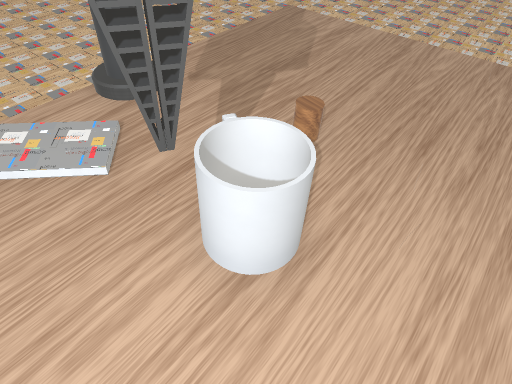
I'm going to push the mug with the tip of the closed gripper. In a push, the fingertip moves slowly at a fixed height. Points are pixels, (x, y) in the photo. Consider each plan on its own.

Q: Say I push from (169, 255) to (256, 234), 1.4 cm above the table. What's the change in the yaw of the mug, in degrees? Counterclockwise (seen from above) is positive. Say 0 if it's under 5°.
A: 22

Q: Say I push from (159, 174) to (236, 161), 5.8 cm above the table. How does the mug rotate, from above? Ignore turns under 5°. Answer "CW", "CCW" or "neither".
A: CW

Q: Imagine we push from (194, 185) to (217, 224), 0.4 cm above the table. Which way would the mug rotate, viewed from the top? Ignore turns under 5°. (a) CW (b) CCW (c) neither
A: b

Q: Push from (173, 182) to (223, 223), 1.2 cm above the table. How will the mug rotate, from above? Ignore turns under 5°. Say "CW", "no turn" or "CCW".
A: CCW

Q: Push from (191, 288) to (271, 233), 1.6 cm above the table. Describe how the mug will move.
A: It slides, and turns counterclockwise by about 50° (seen from above).

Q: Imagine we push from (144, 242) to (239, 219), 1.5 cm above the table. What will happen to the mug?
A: It slides along with almost no turn.

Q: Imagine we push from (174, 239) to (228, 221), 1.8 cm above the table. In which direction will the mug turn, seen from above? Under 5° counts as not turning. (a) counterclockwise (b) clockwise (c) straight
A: c

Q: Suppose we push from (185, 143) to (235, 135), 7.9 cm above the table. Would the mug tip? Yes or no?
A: No

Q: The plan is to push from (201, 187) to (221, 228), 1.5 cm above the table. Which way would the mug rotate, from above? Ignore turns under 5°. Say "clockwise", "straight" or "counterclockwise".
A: counterclockwise
